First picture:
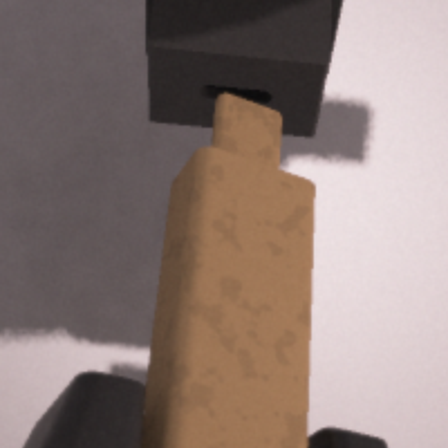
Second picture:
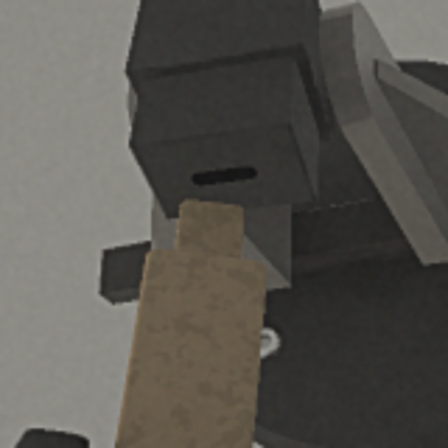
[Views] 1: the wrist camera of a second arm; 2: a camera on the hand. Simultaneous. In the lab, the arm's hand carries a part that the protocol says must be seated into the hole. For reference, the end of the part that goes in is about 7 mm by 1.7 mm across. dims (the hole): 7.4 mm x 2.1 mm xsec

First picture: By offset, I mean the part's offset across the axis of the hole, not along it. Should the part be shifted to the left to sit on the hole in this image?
Yes
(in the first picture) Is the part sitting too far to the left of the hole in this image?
No
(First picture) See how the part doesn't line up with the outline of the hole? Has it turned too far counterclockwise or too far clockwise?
clockwise
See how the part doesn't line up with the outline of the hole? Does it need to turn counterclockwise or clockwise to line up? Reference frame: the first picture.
counterclockwise
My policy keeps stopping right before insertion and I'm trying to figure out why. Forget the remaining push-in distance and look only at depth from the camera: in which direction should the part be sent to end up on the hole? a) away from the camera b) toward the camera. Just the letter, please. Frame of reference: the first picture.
a
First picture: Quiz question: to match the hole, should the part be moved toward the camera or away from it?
Away from it
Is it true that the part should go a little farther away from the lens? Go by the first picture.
Yes
